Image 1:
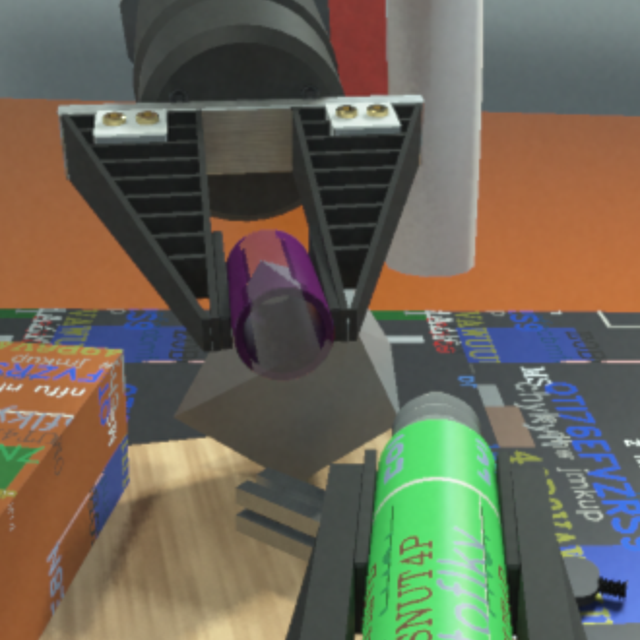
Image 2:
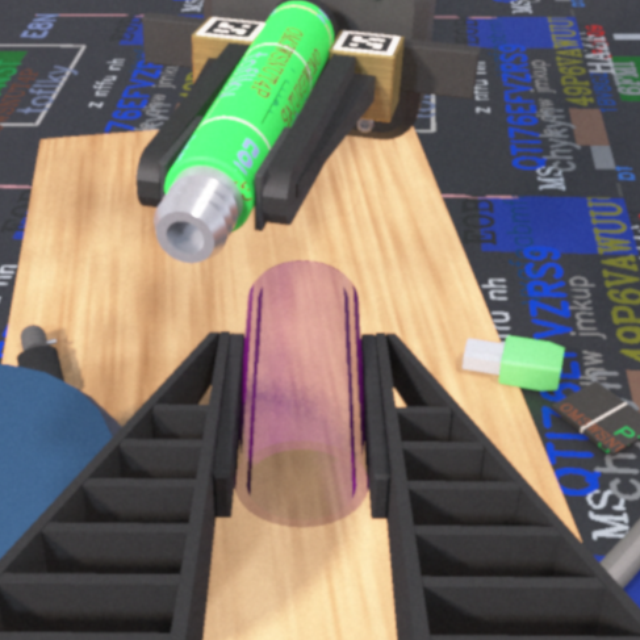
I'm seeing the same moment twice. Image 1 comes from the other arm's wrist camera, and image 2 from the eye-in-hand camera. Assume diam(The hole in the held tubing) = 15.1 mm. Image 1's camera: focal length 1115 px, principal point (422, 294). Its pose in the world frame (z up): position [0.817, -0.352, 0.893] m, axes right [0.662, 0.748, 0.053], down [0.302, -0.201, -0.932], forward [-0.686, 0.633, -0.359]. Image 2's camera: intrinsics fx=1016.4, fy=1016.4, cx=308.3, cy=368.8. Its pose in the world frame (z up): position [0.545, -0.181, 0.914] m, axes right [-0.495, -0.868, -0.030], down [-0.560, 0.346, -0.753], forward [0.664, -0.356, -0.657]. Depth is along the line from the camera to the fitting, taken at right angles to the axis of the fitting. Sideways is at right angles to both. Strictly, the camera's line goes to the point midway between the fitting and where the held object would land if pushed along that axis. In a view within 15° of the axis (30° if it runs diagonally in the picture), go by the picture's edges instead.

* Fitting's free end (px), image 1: (436, 423)
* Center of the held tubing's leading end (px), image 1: (284, 334)
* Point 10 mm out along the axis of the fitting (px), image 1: (436, 395)
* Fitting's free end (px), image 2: (185, 237)
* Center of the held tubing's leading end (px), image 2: (303, 303)
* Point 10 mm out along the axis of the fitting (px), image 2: (168, 267)
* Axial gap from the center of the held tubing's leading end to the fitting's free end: 22 mm
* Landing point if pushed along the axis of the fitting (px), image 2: (330, 231)
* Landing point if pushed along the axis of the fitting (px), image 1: (267, 390)
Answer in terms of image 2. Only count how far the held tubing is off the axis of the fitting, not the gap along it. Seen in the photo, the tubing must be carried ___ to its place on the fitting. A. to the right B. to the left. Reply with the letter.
B
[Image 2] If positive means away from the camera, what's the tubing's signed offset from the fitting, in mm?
-16 mm
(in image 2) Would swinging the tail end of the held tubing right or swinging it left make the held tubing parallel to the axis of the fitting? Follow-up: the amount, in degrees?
Left, 13°
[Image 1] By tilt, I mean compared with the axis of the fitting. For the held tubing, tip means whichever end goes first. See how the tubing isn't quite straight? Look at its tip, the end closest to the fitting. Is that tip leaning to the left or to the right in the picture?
Right
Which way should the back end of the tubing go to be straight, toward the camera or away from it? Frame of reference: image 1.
Toward the camera, by 5°.
